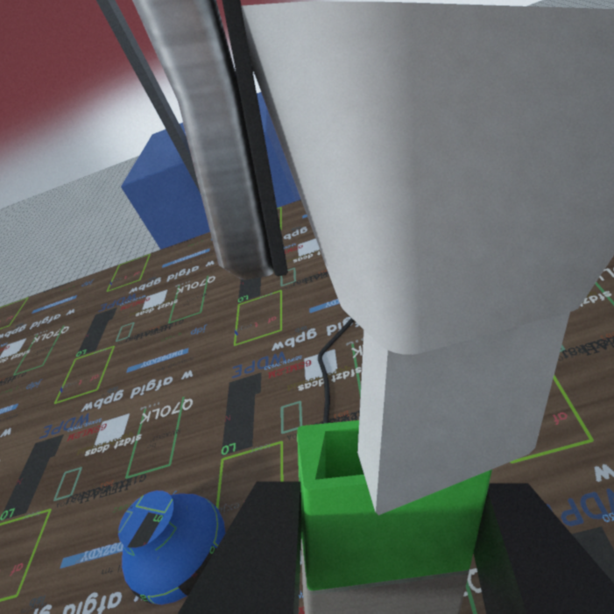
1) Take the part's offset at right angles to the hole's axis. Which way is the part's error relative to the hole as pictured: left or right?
Right

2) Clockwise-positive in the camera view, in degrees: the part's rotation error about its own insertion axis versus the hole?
-18°

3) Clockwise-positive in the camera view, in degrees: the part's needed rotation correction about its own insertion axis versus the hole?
18°

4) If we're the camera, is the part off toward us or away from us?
toward us

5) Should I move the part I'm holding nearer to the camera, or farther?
I should move it farther.

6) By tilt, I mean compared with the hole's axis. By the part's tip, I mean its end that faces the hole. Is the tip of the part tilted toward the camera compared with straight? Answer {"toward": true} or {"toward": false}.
{"toward": true}
